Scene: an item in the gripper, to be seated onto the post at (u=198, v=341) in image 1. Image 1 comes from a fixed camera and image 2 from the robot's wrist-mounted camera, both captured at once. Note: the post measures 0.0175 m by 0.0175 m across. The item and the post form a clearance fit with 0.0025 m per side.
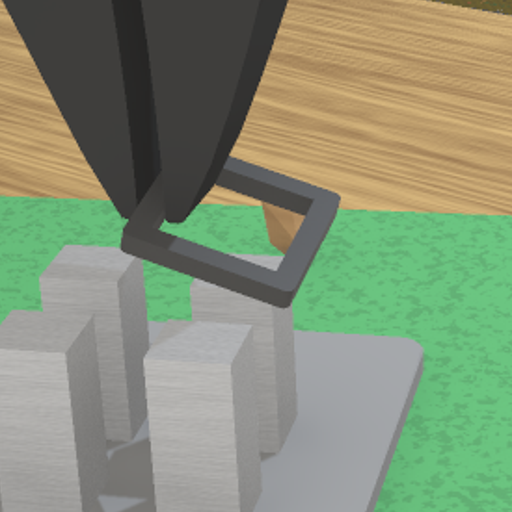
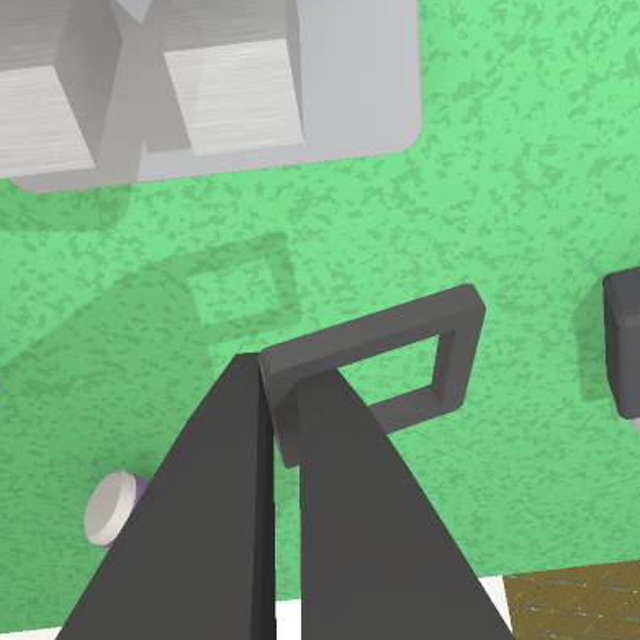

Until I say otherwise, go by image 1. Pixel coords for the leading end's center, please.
(230, 231)

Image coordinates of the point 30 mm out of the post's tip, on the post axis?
(188, 200)

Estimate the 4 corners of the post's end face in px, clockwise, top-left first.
(168, 319), (252, 324), (230, 364), (143, 358)

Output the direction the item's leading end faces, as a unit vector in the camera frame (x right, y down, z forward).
[-0.18, 0.74, 0.65]

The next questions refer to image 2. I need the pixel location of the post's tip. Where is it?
(237, 100)

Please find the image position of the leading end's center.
(367, 371)

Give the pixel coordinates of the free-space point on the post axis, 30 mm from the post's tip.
(231, 232)

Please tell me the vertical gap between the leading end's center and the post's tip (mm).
35.0 mm

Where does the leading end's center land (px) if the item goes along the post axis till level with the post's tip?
(353, 217)

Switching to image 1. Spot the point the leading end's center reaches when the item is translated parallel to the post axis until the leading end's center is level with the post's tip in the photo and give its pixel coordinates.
(241, 406)

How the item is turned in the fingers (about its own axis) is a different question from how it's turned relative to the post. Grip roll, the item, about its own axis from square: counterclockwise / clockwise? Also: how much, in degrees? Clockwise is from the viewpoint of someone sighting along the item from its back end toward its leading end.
Clockwise, 2°

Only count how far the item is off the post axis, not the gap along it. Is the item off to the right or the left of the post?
It's off to the right.

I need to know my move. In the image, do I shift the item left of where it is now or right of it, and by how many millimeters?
Left of it, 7.3 mm

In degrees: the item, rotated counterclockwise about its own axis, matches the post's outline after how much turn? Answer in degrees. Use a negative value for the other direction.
3

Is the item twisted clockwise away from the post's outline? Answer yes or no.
Yes

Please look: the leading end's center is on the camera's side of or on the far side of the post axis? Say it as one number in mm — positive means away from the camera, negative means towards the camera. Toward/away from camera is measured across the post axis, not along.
-27.9

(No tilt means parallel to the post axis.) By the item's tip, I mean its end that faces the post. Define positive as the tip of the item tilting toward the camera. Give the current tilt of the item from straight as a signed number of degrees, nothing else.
-16

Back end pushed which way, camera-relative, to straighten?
Away from the camera.

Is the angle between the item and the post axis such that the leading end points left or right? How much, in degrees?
Left, 12°

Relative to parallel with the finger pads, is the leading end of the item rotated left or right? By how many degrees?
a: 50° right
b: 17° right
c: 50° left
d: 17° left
d

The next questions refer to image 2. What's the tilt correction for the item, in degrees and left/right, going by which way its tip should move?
18° right

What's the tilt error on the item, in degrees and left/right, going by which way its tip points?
18° left
